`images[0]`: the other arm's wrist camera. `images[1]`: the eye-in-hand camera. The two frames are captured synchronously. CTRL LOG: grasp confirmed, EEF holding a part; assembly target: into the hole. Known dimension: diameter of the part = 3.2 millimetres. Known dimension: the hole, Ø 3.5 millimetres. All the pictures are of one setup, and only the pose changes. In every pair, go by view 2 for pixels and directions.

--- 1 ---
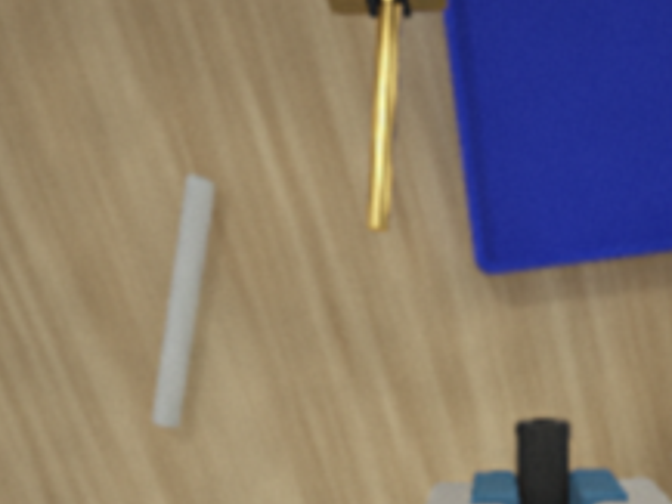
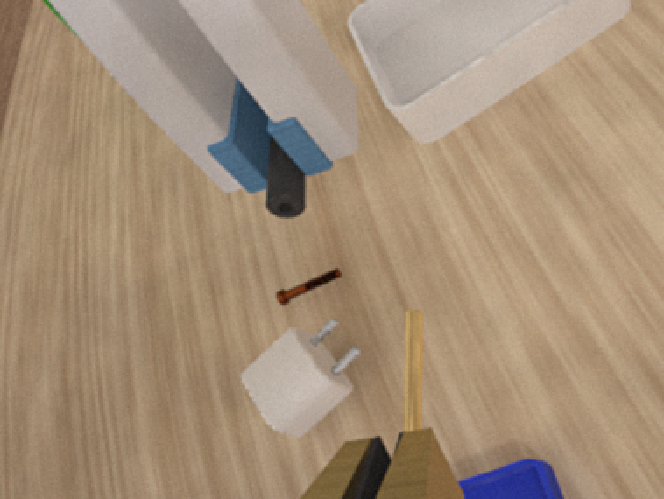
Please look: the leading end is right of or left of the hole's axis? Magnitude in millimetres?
23.7 mm right
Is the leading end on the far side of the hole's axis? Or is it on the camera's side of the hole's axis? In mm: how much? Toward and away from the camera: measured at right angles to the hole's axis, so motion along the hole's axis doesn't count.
4.5 mm to the camera's side
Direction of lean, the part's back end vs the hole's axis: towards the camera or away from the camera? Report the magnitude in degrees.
3° away
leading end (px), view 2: (414, 312)

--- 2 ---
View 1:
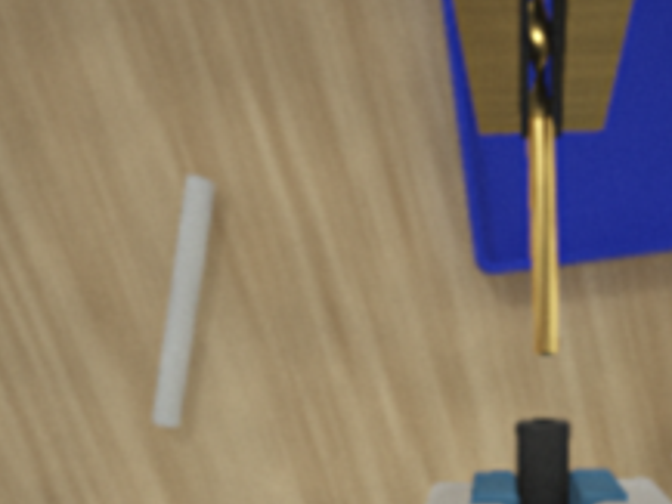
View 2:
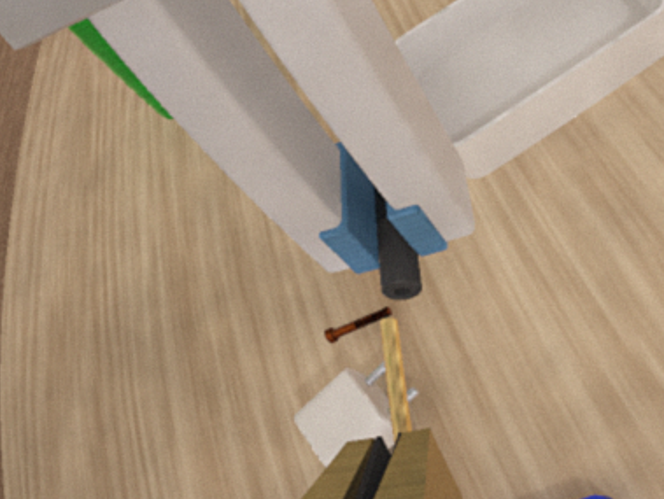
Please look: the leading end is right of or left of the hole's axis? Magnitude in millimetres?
3.0 mm left
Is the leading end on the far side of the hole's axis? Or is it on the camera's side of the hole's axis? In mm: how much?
7.6 mm to the camera's side
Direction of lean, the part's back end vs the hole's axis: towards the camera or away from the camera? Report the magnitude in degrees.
2° towards
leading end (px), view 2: (388, 320)

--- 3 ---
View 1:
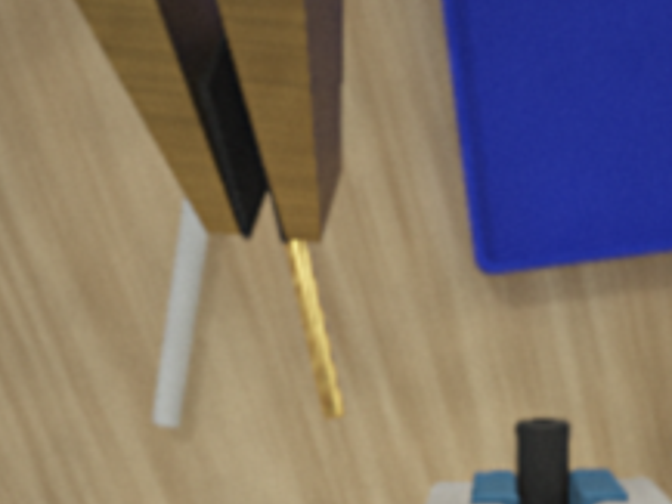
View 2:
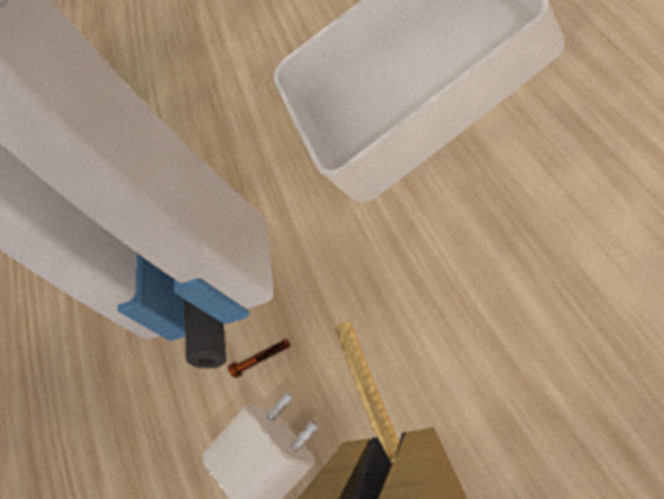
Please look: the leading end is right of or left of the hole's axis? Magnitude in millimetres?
26.4 mm right
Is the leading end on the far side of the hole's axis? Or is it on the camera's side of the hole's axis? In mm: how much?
15.3 mm to the camera's side
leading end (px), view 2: (343, 325)
